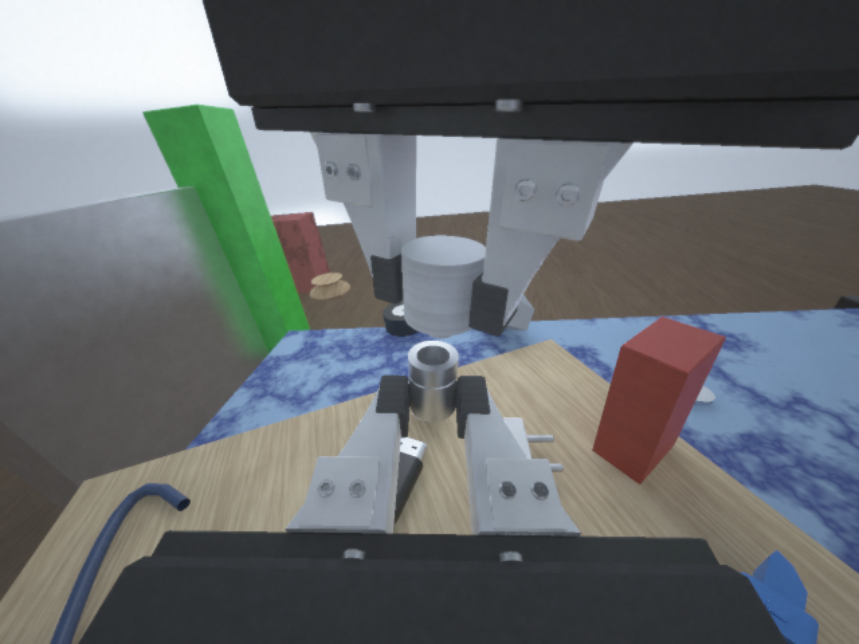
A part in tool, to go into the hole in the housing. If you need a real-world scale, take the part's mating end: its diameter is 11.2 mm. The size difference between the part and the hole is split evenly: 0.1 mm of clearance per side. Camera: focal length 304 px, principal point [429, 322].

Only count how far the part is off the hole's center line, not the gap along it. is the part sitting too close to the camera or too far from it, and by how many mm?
too far from the camera, 3.9 mm
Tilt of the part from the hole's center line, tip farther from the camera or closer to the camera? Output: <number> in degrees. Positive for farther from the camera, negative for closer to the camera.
2
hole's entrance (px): [433, 355]
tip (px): [441, 329]
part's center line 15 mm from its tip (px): [442, 289]
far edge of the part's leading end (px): [441, 320]
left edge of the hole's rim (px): [416, 354]
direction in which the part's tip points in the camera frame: [-0.01, 0.84, 0.55]
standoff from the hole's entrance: 8.0 mm
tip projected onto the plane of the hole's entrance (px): [440, 348]
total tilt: 2 degrees
